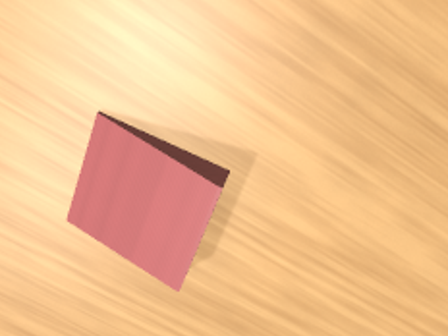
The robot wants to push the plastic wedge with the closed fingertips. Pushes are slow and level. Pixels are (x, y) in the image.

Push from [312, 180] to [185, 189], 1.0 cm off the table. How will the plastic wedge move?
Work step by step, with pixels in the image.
In the image, it goes mostly left.
The center of mass is at [159, 208].
The push's line passes above the center of mass.
Pushing left, above the center of mass, turns it counterclockwise.
Answer: It slides, and turns counterclockwise by about 30° (seen from above).
